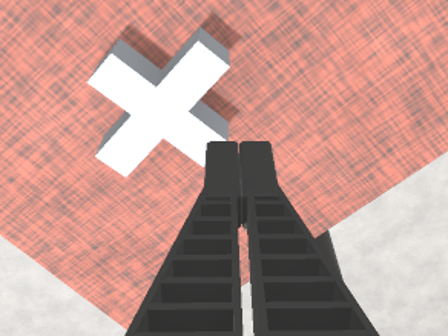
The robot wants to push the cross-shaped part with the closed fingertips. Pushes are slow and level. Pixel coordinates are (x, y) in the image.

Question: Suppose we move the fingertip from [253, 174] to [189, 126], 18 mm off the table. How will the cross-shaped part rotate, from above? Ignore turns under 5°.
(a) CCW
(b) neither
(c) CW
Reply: b
